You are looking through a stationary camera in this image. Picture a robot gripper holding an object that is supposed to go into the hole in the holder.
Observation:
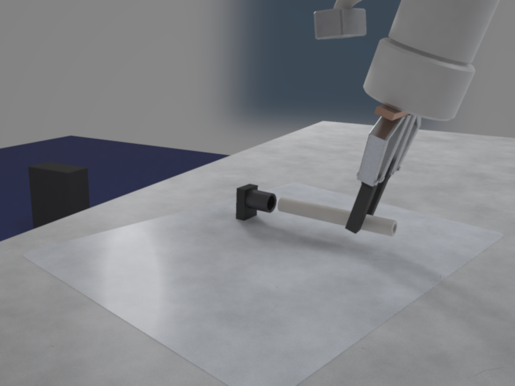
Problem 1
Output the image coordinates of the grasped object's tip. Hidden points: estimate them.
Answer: [281, 204]
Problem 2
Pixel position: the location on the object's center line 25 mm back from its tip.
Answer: [303, 208]
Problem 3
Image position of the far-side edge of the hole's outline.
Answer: [275, 204]
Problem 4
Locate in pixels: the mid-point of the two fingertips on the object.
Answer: [357, 225]
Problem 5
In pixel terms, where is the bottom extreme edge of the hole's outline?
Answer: [270, 210]
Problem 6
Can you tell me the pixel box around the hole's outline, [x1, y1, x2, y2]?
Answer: [267, 195, 275, 210]
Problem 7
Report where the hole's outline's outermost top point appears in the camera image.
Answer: [273, 195]
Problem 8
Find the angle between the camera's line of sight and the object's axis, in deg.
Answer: 62
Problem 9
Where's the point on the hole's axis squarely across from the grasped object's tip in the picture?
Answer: [280, 205]
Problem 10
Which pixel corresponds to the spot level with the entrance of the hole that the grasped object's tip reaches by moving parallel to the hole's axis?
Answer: [272, 202]
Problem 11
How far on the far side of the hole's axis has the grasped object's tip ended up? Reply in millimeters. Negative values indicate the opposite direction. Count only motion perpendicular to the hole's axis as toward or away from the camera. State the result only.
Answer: 1.5
